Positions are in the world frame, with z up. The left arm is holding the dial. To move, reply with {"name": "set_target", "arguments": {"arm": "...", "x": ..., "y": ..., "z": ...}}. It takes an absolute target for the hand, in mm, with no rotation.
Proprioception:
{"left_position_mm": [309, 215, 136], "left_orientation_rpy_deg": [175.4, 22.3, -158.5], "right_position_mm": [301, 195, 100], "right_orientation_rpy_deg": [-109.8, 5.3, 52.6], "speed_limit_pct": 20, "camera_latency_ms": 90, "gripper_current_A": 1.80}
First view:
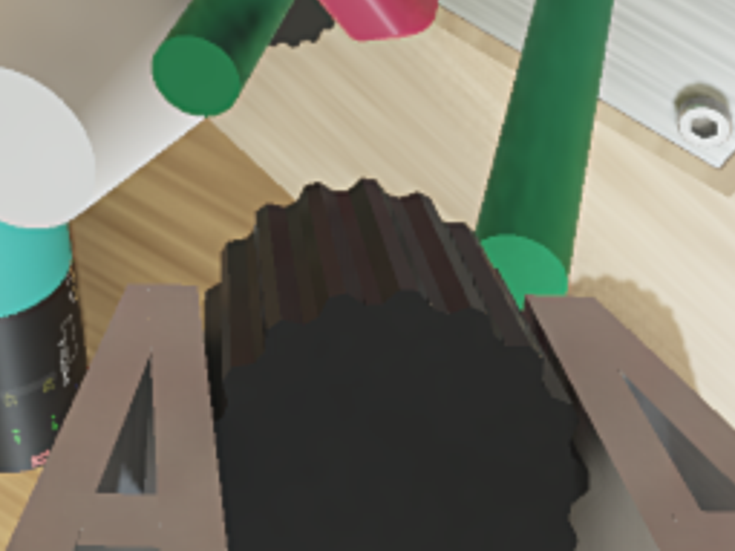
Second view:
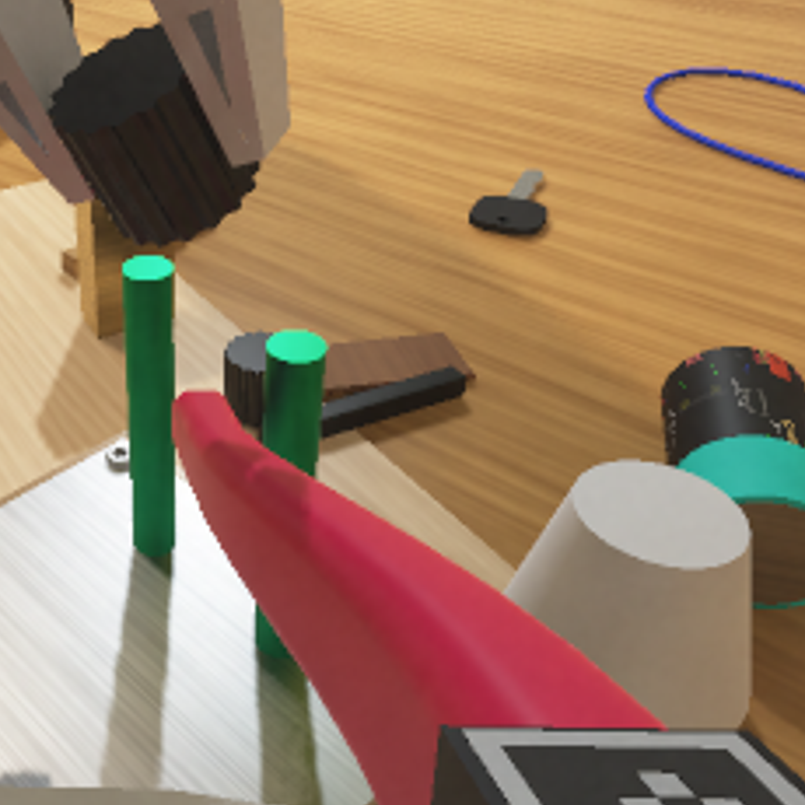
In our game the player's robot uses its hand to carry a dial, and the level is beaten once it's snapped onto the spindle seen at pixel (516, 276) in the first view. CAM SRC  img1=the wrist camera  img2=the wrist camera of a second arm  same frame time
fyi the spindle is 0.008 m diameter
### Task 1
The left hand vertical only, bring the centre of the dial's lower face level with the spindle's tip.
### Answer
{"name": "set_target", "arguments": {"arm": "left", "x": 309, "y": 215, "z": 118}}
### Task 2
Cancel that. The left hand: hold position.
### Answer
{"name": "set_target", "arguments": {"arm": "left", "x": 309, "y": 215, "z": 136}}
